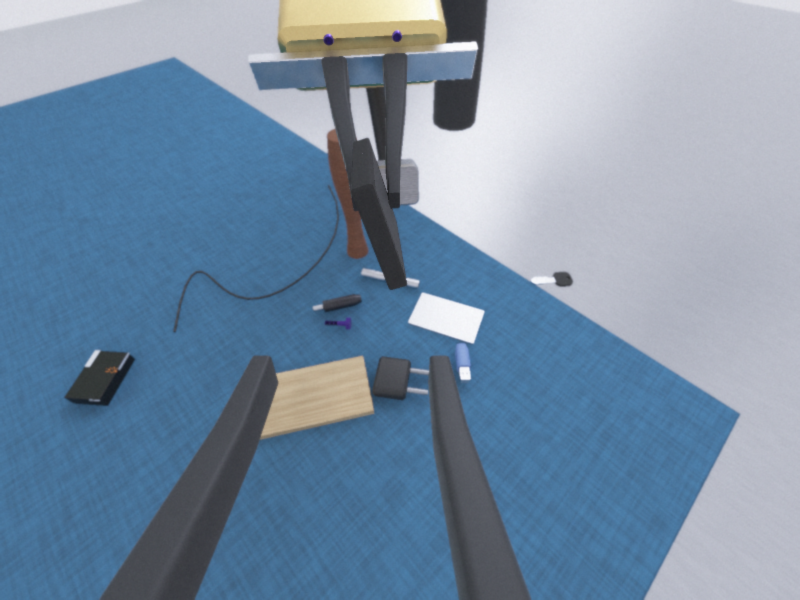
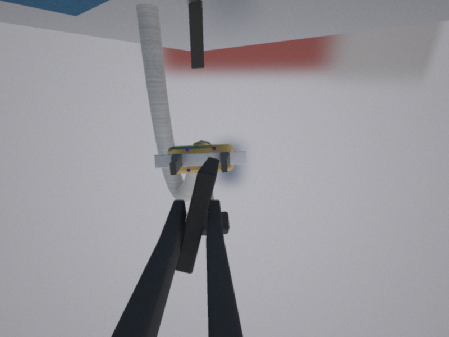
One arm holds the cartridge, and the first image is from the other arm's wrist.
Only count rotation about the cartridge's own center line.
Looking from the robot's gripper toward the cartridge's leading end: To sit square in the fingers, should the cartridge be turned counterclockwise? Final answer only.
Yes
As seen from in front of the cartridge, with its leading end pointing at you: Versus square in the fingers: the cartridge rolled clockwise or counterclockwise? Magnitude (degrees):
Counterclockwise, 14°
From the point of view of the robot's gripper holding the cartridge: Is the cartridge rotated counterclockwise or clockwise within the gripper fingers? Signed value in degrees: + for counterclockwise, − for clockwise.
-14
